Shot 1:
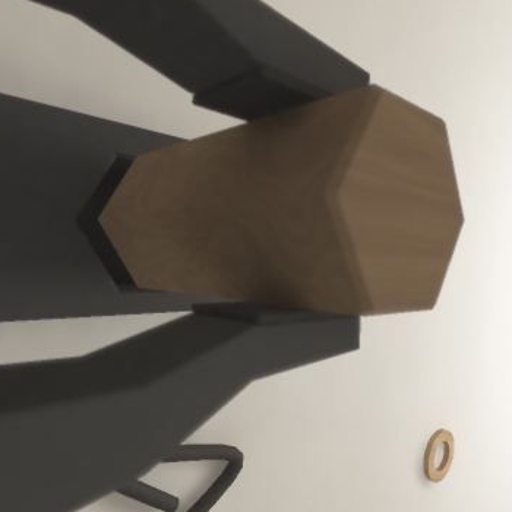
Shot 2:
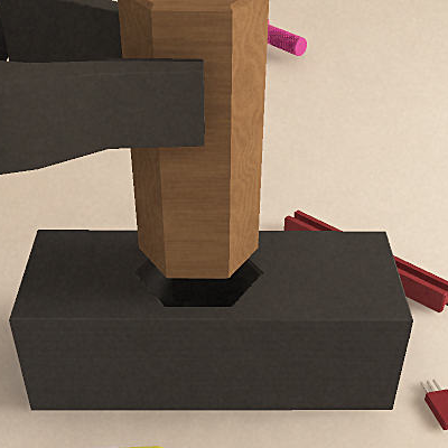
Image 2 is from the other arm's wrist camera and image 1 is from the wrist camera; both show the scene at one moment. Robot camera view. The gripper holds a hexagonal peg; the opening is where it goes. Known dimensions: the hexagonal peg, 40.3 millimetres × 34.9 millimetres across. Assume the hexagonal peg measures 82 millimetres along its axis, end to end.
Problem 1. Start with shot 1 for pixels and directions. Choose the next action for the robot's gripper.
It's lined up and straight, so push it straight in.
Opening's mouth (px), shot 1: (155, 227)
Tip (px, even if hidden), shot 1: (170, 226)
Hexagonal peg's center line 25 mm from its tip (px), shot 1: (220, 222)
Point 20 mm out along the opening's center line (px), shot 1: (190, 224)
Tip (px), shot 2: (198, 250)
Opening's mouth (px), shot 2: (198, 272)
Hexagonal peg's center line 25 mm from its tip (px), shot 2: (197, 183)
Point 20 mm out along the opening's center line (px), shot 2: (197, 221)
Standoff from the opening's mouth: 8.8 mm
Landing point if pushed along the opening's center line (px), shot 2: (199, 272)
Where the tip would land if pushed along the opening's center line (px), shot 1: (156, 227)
